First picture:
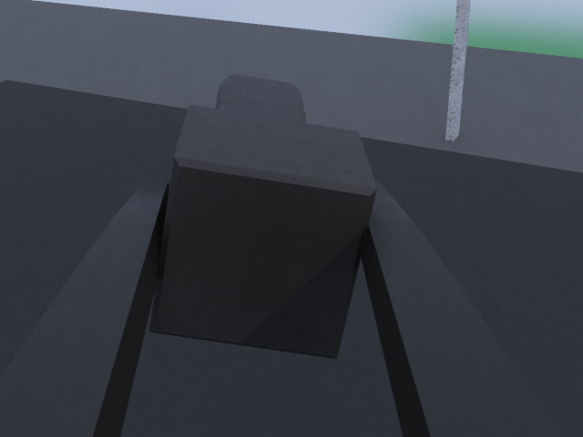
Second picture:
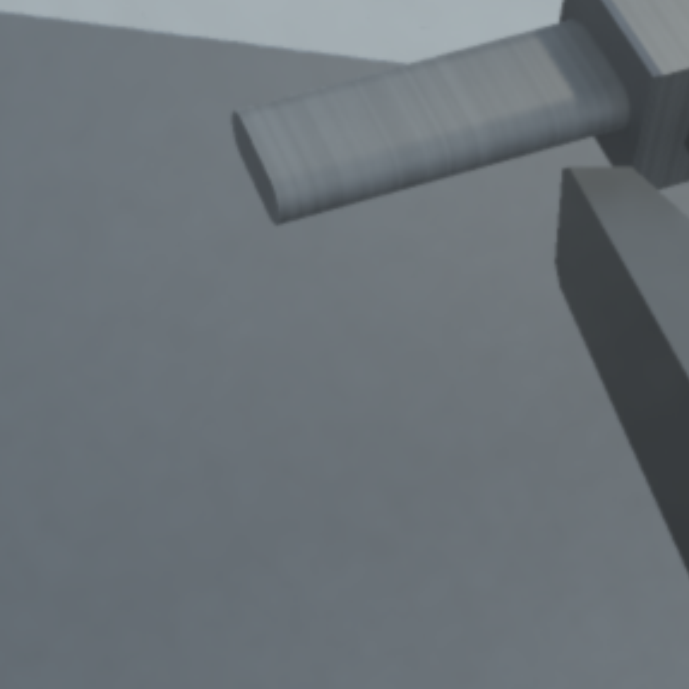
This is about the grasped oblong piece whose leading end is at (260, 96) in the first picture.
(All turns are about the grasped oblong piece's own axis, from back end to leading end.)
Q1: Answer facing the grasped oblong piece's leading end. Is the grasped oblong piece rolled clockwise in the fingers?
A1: No

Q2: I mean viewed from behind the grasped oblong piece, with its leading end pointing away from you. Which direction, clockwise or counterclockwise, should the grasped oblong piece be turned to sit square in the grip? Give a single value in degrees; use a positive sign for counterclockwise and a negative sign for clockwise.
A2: 10
